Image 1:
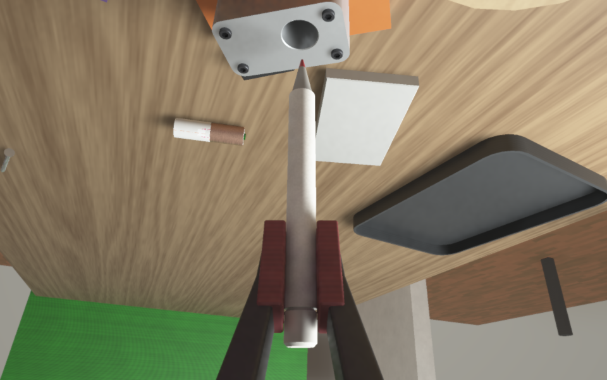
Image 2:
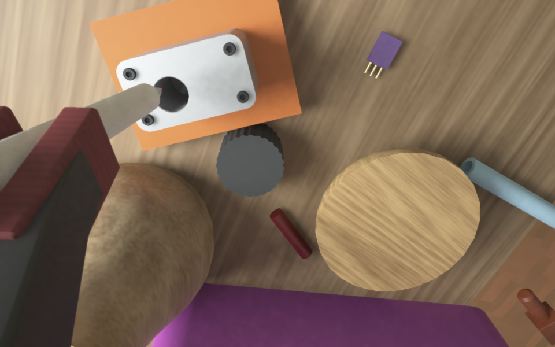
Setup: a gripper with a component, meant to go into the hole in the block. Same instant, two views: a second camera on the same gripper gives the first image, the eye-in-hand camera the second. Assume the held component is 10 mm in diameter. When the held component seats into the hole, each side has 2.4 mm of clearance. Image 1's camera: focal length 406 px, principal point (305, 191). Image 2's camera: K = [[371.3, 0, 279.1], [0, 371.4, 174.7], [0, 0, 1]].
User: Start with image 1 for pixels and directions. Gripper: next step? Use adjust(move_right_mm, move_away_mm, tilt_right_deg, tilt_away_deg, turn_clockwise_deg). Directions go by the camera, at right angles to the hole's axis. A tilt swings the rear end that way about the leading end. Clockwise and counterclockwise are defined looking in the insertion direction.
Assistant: adjust(-1.5, -4.2, -2, -3, 0)
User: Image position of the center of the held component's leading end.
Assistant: (302, 60)
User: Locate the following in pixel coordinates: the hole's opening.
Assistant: (299, 35)
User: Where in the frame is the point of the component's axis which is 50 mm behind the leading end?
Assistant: (301, 169)
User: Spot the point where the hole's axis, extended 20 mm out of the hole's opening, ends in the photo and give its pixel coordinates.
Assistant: (297, 72)
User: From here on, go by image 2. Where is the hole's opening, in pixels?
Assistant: (171, 95)
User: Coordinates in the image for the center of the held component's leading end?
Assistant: (161, 89)
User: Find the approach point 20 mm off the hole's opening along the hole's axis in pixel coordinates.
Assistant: (158, 107)
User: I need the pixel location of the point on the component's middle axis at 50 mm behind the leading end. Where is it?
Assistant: (105, 118)
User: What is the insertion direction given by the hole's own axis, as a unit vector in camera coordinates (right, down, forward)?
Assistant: [-0.03, -0.42, 0.91]
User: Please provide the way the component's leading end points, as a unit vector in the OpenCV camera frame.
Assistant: [0.00, -0.37, 0.93]
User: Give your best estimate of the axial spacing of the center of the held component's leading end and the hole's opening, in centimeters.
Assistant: 0.92 cm
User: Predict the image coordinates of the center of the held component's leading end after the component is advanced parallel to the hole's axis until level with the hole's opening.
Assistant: (166, 84)
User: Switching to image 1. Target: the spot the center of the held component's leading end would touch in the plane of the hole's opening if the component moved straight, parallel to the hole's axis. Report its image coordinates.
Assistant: (303, 43)
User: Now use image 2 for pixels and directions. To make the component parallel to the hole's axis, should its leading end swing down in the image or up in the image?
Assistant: up
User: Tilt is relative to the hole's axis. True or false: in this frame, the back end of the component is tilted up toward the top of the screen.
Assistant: True
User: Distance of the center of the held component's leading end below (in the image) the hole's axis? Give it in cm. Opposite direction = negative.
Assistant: -0.42
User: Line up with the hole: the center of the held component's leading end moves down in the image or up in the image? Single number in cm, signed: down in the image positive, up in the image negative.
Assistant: 0.42
